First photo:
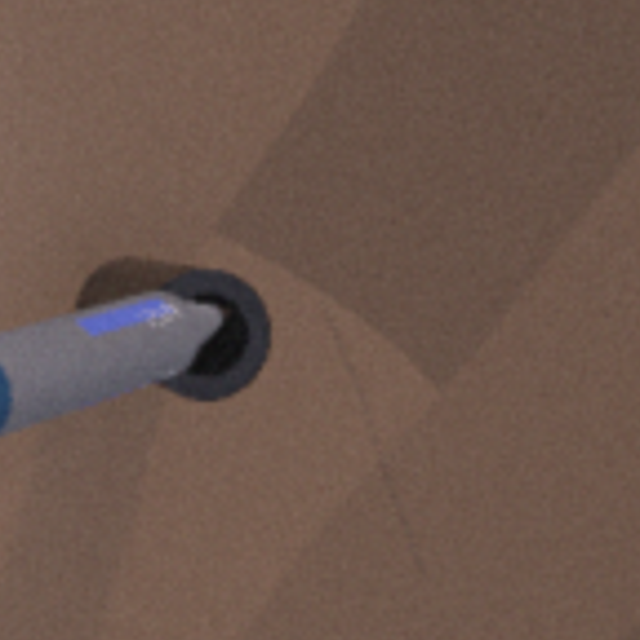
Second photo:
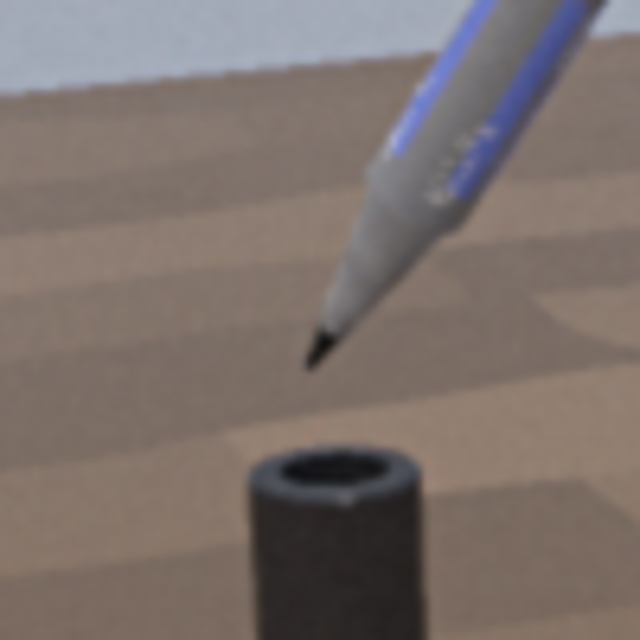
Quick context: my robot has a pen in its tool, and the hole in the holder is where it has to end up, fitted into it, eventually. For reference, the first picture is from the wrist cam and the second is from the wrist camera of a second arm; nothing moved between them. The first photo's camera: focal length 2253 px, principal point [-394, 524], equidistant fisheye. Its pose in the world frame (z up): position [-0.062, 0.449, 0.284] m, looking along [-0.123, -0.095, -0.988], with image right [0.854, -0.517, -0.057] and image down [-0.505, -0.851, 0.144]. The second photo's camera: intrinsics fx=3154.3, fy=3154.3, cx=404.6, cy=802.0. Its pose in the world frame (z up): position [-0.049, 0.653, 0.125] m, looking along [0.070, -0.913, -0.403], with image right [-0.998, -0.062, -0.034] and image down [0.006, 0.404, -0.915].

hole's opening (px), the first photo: [207, 335]
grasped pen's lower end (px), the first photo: [226, 313]
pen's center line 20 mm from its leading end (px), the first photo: [147, 338]
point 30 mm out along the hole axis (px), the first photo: [273, 354]
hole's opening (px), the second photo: [334, 469]
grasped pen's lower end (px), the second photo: [308, 367]
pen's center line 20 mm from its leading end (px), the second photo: [433, 169]
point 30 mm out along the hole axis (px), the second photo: [317, 95]
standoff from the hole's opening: 9.2 mm
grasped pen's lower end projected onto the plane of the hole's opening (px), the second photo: [313, 479]
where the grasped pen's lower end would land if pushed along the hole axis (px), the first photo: [208, 308]
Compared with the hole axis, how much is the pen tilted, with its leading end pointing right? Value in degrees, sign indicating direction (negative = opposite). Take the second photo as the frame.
-30
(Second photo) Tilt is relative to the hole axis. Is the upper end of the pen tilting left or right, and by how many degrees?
Right, 30 degrees
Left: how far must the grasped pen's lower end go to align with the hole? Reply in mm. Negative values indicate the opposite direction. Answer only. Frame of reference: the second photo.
-1.7
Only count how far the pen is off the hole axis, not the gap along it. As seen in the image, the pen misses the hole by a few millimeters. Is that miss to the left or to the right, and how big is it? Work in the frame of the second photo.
To the left, 1.7 mm
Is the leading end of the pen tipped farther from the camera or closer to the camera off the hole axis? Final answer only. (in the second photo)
farther
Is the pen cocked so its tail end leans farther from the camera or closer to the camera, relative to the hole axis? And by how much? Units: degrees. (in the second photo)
18° closer
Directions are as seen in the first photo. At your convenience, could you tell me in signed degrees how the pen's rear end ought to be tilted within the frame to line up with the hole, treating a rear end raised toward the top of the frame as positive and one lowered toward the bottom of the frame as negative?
+5°
